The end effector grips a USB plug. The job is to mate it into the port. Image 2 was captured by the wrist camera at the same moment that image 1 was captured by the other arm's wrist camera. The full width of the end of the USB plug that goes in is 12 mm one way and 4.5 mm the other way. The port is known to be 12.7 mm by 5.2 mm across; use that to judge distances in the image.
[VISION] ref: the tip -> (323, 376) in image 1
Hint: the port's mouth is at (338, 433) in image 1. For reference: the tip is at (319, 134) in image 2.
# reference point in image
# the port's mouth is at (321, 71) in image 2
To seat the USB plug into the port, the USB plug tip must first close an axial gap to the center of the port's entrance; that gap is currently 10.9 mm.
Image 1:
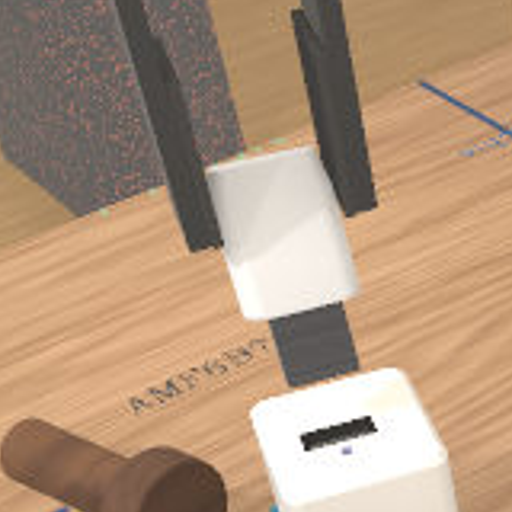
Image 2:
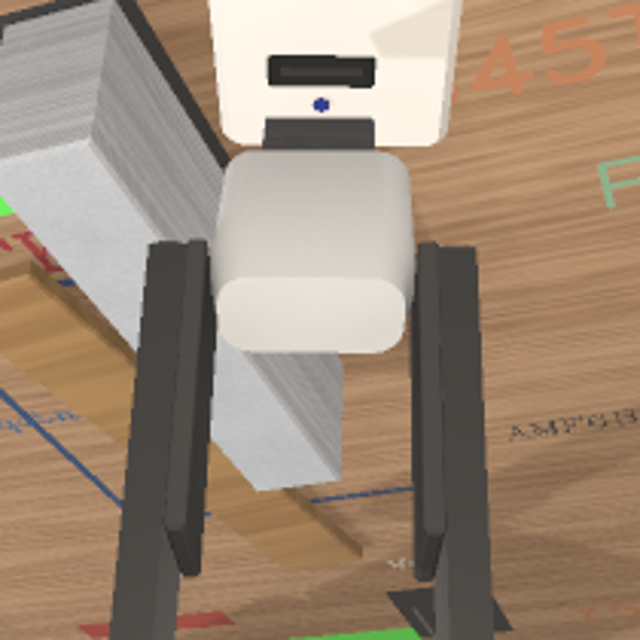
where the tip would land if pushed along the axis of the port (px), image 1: (336, 429)

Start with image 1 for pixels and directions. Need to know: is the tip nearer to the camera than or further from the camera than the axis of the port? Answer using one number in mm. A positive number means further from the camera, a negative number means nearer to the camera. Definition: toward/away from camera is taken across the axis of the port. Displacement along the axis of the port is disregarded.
1

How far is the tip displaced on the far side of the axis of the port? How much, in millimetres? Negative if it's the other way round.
1
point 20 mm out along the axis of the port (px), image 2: (317, 205)

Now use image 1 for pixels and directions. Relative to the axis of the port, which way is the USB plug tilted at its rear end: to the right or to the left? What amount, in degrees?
left, 2°

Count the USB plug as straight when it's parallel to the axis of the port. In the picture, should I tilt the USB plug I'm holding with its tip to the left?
Yes
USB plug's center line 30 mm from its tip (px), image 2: (312, 284)
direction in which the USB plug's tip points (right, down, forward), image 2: [0.03, -0.59, 0.81]
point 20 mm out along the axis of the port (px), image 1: (313, 334)
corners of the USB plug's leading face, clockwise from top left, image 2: (265, 115), (374, 116), (373, 153), (266, 152)
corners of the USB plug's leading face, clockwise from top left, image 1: (286, 383), (356, 364), (361, 370), (290, 389)

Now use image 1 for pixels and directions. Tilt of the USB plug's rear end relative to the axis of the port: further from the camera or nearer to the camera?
further

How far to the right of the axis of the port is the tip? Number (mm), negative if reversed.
0
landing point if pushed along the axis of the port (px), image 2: (321, 64)

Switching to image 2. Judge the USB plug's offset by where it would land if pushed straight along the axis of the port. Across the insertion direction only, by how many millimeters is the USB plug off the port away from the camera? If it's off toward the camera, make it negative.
-1 mm

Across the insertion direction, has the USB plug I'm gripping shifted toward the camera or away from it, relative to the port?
It has shifted toward the camera.
